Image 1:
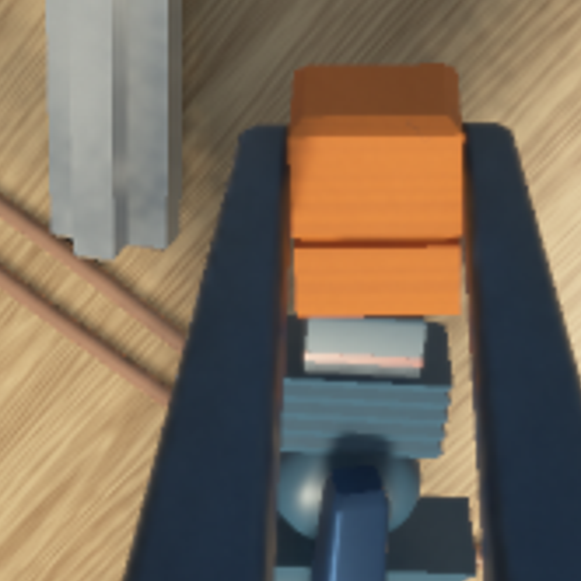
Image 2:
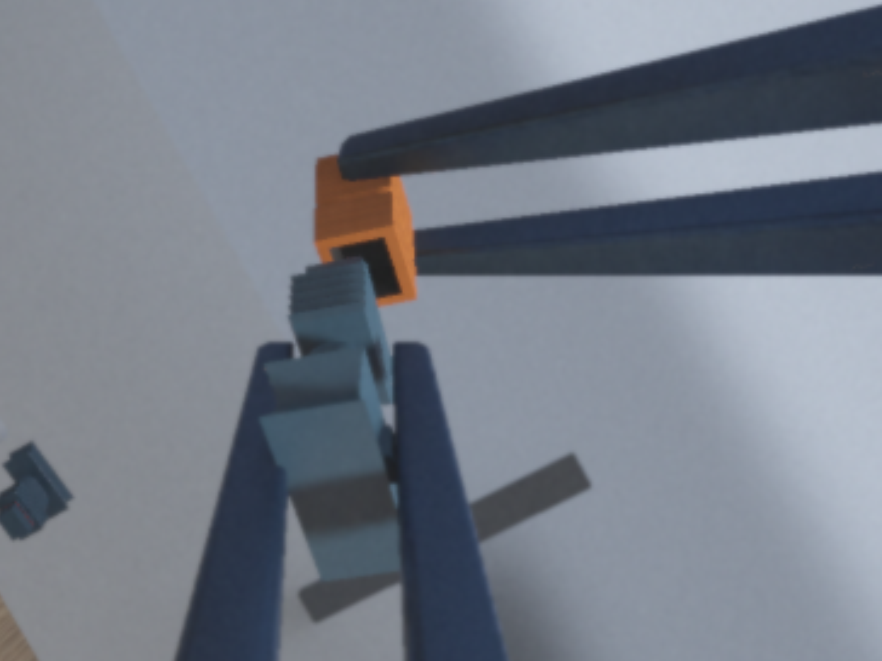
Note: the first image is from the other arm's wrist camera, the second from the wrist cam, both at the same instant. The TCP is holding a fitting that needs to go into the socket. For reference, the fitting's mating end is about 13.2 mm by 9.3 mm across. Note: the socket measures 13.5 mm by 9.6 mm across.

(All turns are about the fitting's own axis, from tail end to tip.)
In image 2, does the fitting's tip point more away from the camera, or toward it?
Away

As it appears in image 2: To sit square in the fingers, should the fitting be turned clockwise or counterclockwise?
Clockwise

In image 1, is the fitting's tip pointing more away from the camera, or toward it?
Toward

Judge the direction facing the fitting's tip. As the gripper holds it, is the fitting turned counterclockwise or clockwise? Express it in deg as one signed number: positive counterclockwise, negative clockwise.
-13

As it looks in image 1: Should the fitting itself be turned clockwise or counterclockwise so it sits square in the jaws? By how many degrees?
13° counterclockwise

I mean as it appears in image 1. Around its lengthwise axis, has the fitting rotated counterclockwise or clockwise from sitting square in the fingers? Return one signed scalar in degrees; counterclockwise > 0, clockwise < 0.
-13
